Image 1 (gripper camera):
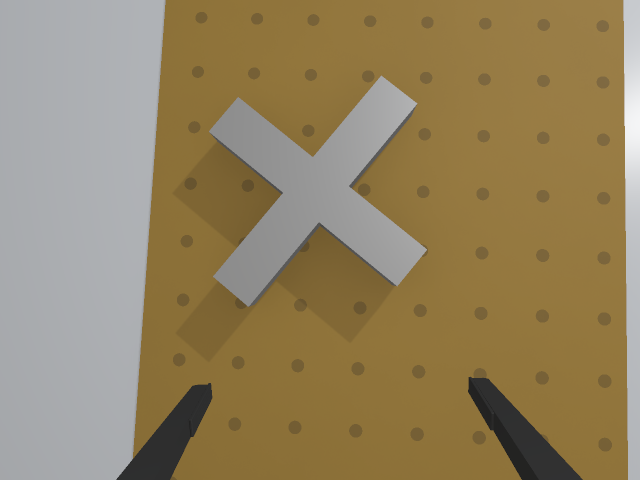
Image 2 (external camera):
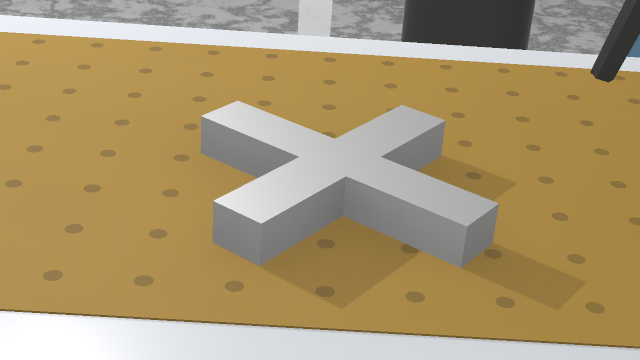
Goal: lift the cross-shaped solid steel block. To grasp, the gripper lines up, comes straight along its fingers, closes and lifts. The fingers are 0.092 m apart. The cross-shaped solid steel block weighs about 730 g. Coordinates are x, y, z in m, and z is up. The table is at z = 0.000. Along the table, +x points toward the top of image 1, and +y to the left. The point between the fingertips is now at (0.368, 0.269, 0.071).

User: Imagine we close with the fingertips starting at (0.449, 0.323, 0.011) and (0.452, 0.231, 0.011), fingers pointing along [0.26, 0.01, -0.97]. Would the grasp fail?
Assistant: No.
